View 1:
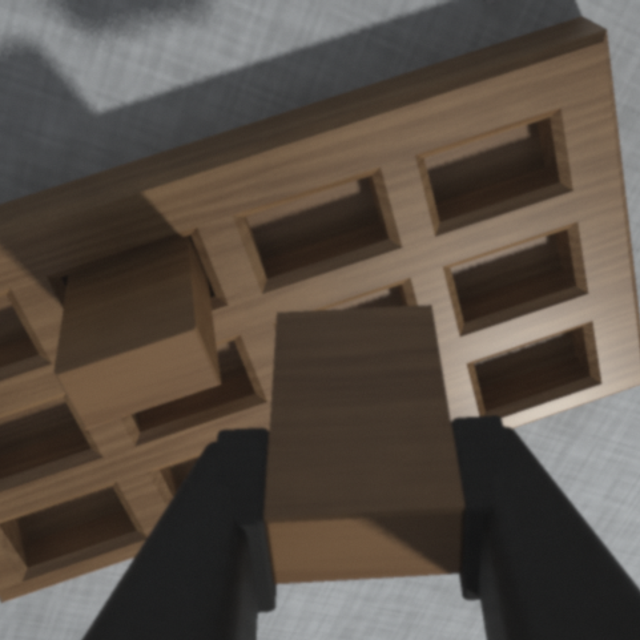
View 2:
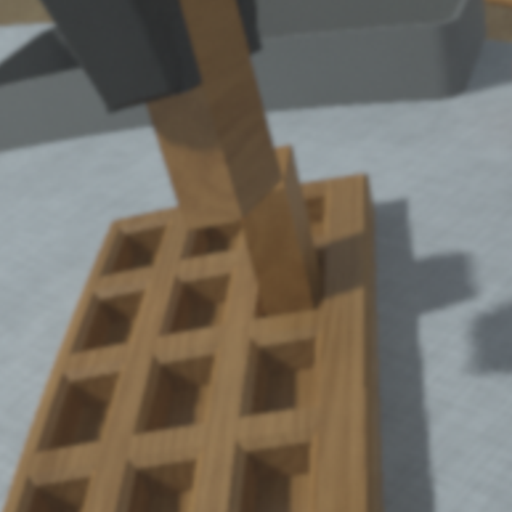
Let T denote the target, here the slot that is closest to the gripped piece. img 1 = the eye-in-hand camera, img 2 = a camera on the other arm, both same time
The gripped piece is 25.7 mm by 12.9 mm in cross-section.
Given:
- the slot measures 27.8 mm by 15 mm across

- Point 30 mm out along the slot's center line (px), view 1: (344, 295)
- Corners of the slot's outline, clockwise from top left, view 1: (244, 220), (373, 178), (391, 242), (267, 283)
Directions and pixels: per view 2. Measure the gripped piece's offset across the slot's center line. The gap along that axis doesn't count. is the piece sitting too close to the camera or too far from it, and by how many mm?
too far from the camera, 1 mm
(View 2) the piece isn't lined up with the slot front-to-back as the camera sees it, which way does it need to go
forward, toward the camera
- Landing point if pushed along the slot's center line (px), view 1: (316, 234)
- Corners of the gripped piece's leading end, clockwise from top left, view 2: (189, 231), (232, 190), (281, 181), (241, 221)
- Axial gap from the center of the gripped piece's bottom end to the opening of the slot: 45 mm
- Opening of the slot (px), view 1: (319, 231)
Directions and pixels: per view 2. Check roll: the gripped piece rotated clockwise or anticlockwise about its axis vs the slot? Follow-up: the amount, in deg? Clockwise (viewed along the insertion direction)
12 deg clockwise
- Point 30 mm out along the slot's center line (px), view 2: (253, 265)
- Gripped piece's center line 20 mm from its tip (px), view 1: (359, 414)
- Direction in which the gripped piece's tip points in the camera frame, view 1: [-0.06, -0.62, 0.78]
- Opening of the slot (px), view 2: (282, 369)
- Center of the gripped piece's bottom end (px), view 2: (237, 204)
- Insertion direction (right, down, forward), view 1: [-0.21, -0.52, 0.83]
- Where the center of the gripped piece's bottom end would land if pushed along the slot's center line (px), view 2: (281, 367)
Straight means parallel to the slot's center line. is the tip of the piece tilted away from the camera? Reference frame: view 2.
no
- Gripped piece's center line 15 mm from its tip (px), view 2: (217, 140)
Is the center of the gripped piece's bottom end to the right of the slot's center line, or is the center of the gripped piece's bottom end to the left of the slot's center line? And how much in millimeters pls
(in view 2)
0 mm
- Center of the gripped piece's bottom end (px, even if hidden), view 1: (356, 338)
